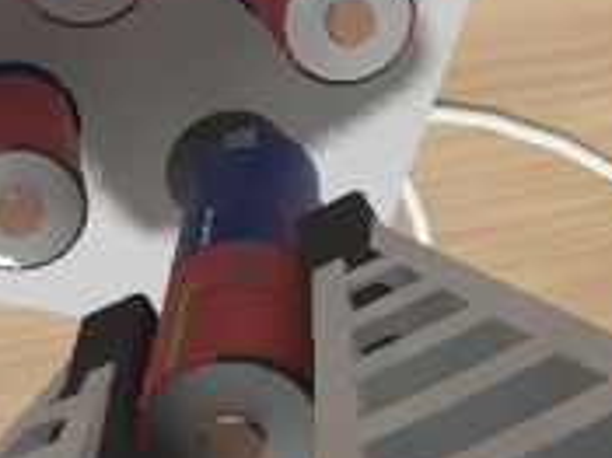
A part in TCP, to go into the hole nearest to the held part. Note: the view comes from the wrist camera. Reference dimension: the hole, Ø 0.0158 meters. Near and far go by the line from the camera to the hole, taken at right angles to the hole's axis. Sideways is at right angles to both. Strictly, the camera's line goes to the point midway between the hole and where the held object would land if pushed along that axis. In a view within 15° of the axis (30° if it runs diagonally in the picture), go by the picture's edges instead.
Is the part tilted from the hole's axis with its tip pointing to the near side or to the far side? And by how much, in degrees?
far side, 9 degrees

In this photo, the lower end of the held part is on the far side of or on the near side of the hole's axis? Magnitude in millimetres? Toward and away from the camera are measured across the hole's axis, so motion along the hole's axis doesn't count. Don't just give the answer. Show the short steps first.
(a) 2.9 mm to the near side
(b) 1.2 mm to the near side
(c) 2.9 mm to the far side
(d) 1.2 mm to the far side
Tip at x=255, y=188, hole at x=230, y=170
Gap along the axis ≈ 12.4 mm
Pushed straight in, it lands at x=234, y=144
Its miss has a component of 21.4 px to the near side
Scale that way ≈ 7.43 px/mm
Offset = 21.4 / 7.43 = 2.9 mm
Answer: a

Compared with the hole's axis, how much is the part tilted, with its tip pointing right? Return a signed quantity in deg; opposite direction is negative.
11

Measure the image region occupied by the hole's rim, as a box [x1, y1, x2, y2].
[166, 110, 293, 228]

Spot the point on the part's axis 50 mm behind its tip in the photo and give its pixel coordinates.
x=233, y=437

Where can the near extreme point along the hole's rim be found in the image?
x=205, y=116

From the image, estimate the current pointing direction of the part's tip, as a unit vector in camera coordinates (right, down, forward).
[0.02, -0.18, 0.98]

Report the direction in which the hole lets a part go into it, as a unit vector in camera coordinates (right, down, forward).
[-0.22, -0.25, 0.94]

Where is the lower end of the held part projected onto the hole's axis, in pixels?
x=251, y=215
